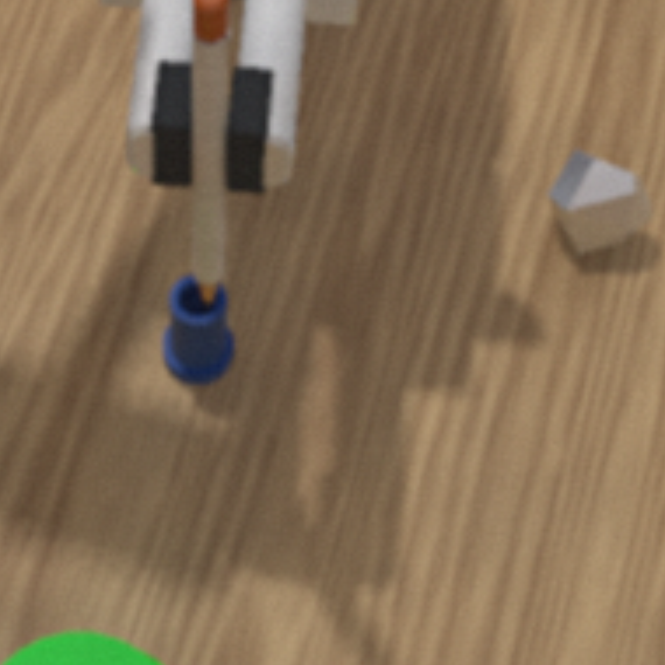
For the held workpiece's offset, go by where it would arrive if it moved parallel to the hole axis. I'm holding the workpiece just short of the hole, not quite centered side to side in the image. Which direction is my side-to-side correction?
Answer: Leftward.
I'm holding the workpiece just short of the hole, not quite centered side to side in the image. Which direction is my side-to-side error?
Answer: Rightward.
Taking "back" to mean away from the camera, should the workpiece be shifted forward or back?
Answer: back
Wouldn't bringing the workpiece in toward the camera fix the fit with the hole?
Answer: No
